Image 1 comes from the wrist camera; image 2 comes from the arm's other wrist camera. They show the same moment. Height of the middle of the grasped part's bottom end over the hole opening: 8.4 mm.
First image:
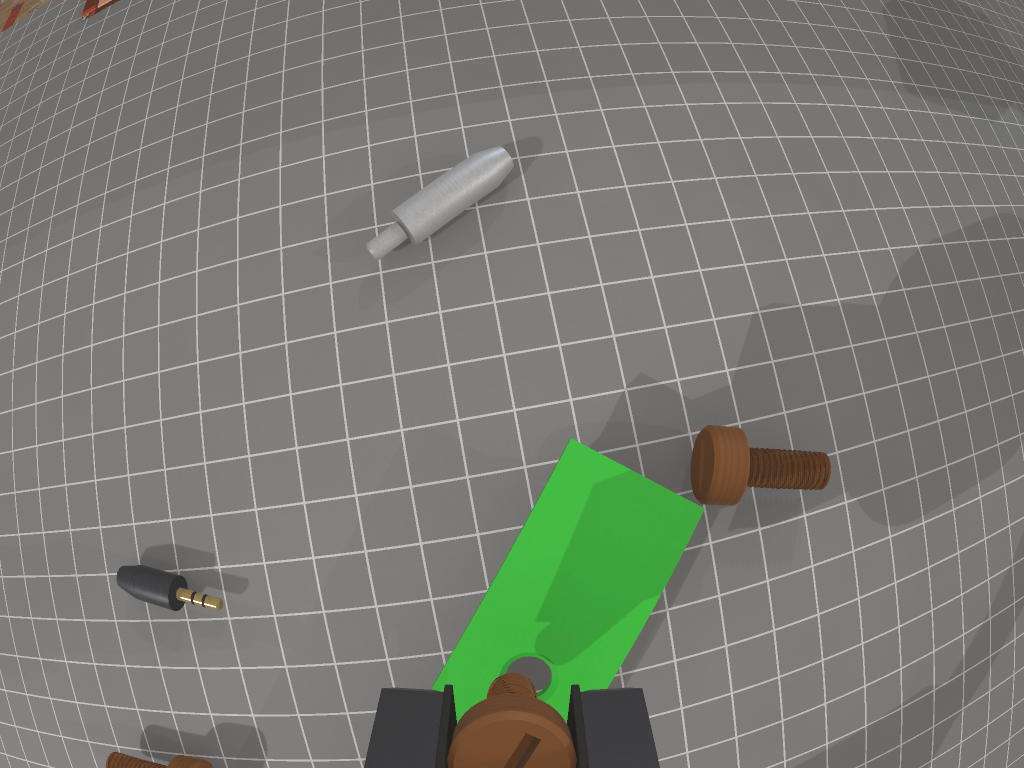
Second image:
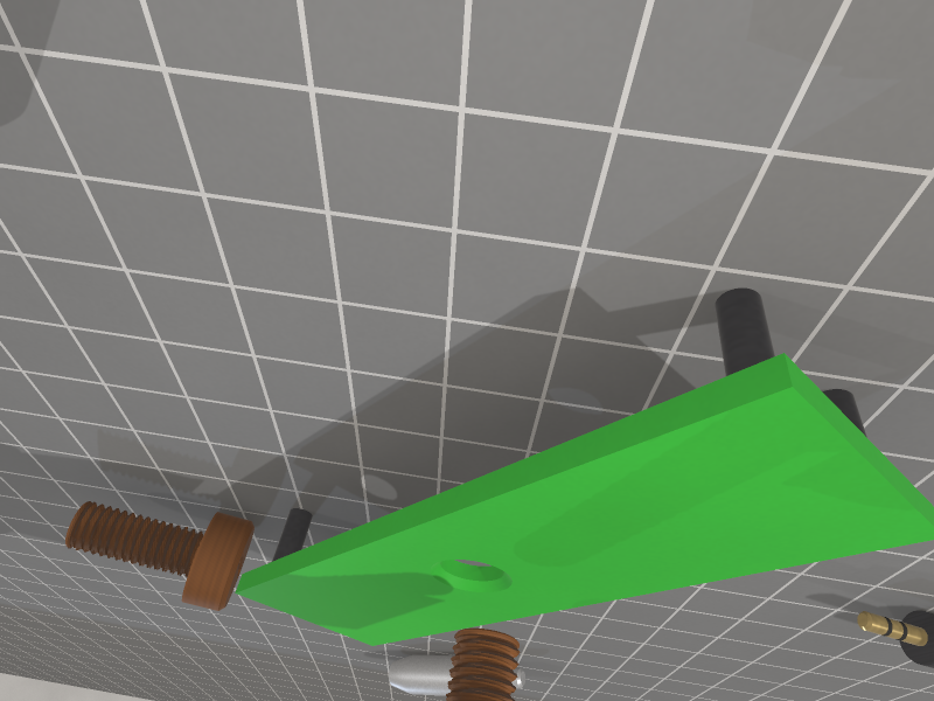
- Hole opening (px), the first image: (528, 679)
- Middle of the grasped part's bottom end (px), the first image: (511, 694)
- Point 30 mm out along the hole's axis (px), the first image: (534, 737)
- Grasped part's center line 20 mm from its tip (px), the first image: (511, 732)
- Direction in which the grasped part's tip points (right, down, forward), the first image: [0.00, 0.20, 0.98]
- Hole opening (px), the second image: (471, 576)
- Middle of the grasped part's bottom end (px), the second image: (487, 638)
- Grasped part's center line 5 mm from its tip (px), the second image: (483, 674)
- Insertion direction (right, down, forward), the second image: [0.14, -0.75, 0.64]
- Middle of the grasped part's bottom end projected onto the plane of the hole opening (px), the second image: (494, 581)
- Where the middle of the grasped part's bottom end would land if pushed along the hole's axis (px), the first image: (511, 680)
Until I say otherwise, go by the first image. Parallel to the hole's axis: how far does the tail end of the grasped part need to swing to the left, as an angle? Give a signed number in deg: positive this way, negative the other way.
0
